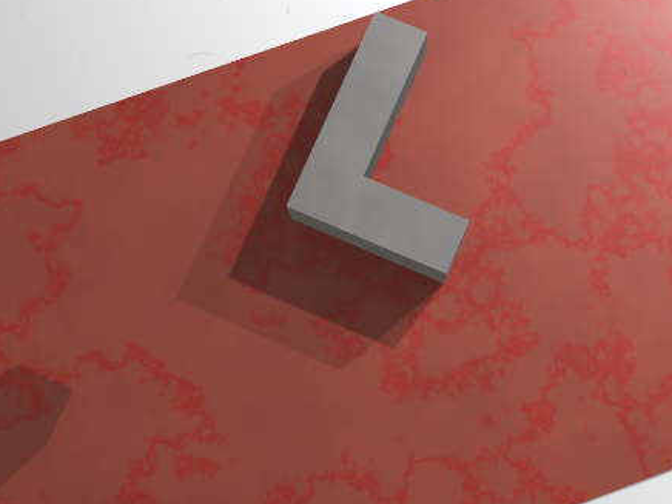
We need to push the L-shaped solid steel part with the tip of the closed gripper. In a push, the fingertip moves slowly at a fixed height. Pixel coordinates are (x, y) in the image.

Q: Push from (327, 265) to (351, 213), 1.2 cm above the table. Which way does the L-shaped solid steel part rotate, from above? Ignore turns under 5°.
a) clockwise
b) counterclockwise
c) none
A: c
